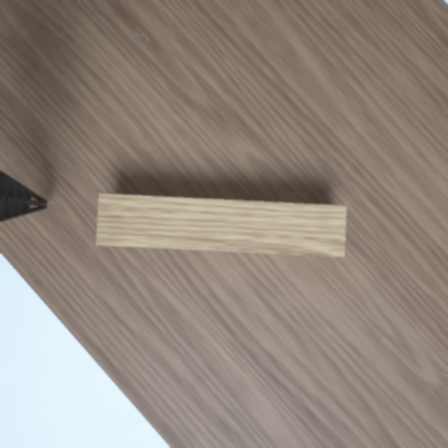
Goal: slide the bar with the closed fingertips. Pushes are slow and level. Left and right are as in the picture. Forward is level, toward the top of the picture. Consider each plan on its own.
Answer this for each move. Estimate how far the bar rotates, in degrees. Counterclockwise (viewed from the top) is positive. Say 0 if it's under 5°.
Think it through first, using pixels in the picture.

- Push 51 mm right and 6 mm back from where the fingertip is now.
Center of mass: [221, 225]
Path: [43, 204] to [123, 214]
The line of the push goes through the center of mass.
That leaves almost no lever to turn it.
Answer: 0

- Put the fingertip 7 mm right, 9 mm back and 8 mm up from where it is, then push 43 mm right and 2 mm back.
Center of mass: [221, 225]
Path: [46, 217] to [116, 221]
The line of the push goes through the center of mass.
That leaves almost no lever to turn it.
Answer: 0

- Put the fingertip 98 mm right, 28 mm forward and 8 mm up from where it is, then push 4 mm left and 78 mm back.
Center of mass: [221, 225]
Path: [197, 157] to [190, 286]
Looking along the push, its line passes 17 mm right of the center of mass.
Pushing on the right turns it counterclockwise.
Answer: 42
